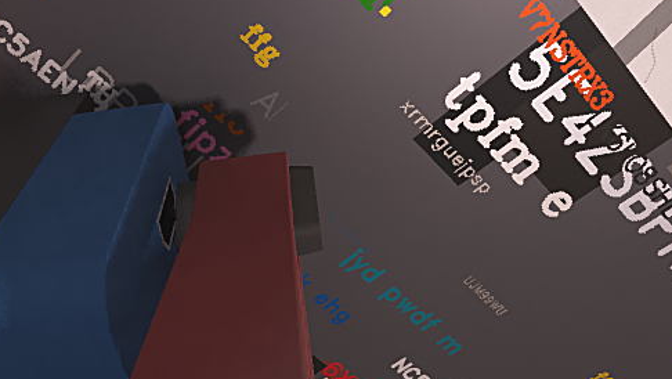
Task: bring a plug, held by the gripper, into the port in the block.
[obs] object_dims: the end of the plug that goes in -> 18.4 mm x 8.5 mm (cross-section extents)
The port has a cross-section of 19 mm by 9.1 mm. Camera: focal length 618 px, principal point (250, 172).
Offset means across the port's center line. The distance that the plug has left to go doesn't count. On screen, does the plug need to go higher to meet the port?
Yes
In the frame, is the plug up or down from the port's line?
It's down from the line in the frame.
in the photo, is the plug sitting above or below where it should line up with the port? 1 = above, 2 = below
2
